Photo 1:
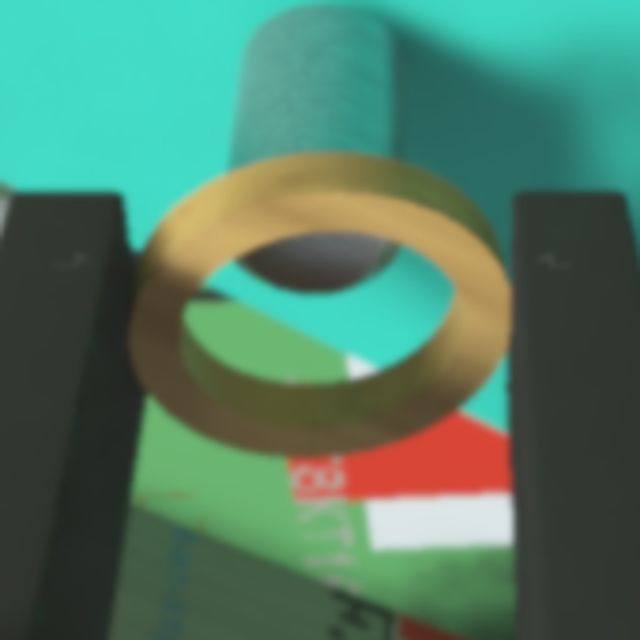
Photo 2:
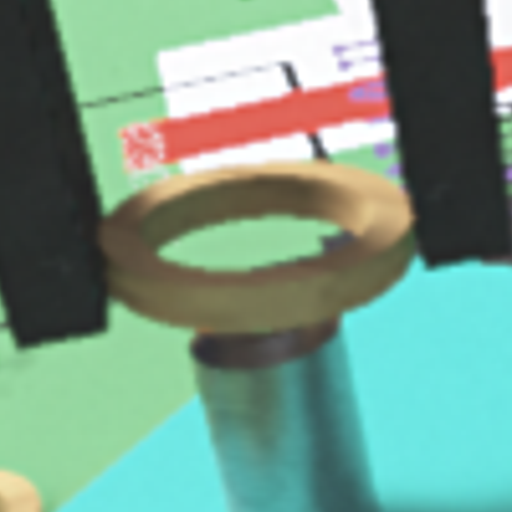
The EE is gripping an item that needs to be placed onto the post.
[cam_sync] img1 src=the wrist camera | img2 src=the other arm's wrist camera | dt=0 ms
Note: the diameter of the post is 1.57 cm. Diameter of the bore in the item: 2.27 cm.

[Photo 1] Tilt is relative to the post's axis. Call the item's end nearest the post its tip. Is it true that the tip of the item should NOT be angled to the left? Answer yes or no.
yes
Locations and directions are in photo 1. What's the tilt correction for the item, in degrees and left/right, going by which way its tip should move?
6° right
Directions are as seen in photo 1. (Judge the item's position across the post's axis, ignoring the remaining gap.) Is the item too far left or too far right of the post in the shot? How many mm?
Right, 0.9 mm
